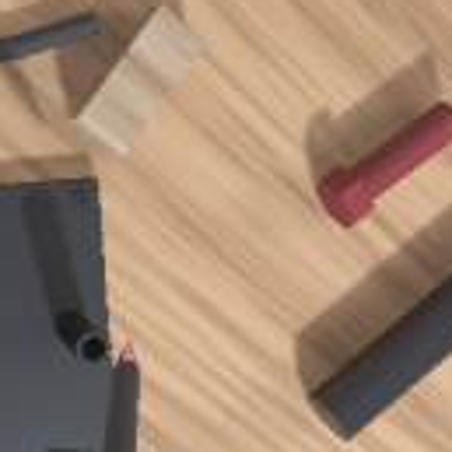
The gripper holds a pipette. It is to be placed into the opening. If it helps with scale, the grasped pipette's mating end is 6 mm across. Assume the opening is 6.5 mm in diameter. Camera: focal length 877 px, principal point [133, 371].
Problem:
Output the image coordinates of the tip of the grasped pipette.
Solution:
[129, 341]
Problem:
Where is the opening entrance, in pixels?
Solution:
[93, 348]
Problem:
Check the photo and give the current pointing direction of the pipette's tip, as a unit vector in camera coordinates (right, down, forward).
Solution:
[0.04, -0.46, 0.89]
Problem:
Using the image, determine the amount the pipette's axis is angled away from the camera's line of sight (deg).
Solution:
26 deg
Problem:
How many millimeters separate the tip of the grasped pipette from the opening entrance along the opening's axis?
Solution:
Unclear at this size: roughly 0 to 14 mm. A closer look would settle it.
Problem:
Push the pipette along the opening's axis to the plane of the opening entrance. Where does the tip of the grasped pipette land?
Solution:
[120, 334]
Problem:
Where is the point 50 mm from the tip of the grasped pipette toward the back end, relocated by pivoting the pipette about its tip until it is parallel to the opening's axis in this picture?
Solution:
[198, 399]
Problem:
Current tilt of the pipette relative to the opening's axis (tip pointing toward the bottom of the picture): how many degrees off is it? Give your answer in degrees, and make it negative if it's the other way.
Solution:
-12
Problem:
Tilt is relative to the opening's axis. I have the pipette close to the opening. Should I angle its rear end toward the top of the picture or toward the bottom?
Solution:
Top
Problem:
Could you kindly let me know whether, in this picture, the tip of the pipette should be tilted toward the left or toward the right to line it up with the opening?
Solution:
The tip should be tilted toward the left.
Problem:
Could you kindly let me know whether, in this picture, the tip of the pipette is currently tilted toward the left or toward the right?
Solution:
The tip is tilted toward the right.
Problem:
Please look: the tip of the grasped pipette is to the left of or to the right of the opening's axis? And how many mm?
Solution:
Right, 7.1 mm
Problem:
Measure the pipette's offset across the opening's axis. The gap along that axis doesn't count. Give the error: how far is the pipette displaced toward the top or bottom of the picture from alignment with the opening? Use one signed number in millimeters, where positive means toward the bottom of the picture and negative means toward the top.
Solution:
-3.4 mm
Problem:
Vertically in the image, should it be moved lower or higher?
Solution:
Lower
